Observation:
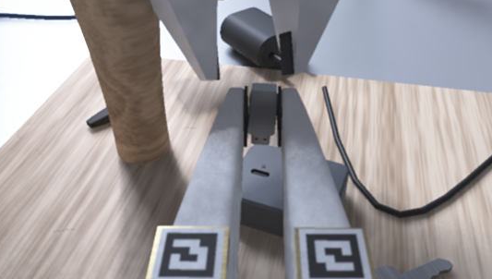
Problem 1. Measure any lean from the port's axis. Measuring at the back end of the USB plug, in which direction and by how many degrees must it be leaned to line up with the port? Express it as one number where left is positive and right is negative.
+3°

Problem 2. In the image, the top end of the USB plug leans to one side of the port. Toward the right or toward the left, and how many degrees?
Toward the right, 3°

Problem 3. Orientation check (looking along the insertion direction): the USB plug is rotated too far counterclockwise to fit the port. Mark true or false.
True

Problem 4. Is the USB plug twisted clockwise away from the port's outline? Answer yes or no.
No

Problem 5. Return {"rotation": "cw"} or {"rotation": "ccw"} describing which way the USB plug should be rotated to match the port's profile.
{"rotation": "cw"}
